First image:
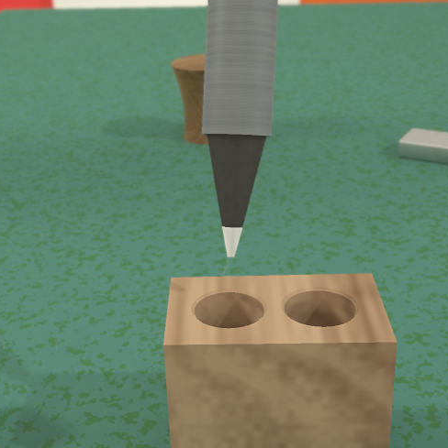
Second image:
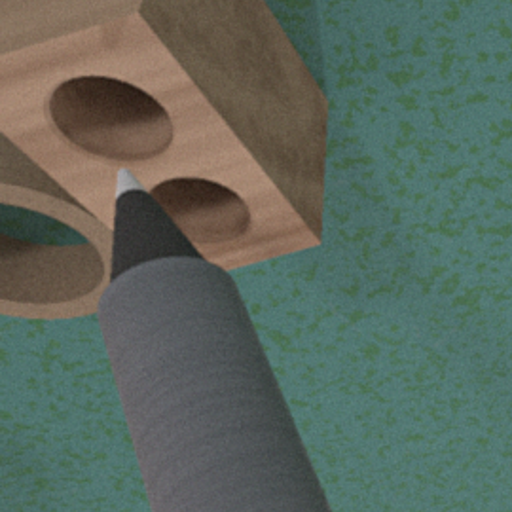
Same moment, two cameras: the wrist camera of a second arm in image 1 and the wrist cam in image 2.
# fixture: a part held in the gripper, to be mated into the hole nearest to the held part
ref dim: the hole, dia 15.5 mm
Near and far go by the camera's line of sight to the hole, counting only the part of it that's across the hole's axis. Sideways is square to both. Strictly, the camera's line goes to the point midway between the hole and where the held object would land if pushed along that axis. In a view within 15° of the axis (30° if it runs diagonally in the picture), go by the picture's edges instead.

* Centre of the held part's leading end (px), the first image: (230, 256)
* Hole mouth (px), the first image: (228, 307)
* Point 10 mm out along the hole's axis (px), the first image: (227, 268)
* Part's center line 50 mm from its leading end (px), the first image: (241, 26)
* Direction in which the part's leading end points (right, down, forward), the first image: [-0.04, 1.00, 0.08]
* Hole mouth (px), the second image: (112, 123)
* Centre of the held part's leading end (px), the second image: (124, 172)
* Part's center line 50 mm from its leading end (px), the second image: (224, 456)
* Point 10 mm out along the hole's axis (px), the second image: (98, 170)
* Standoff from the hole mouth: 11.0 mm
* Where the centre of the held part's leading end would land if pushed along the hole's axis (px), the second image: (138, 120)
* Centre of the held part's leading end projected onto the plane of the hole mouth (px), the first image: (232, 299)

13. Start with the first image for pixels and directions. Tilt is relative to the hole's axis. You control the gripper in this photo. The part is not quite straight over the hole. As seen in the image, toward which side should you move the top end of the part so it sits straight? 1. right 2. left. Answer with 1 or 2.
2

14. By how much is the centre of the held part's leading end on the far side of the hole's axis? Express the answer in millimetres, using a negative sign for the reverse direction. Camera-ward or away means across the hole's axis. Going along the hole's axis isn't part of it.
3.4

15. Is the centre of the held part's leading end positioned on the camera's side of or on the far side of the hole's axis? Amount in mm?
Far side, 3.4 mm

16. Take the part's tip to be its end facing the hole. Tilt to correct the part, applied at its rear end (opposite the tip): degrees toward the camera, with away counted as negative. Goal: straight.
21°

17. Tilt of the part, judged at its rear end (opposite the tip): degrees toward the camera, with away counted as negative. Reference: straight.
-21°

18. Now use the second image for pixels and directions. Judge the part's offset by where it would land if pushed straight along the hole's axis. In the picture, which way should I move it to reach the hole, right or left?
left

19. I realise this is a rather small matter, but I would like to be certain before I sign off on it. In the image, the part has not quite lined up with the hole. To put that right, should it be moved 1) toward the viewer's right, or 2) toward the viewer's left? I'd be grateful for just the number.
2
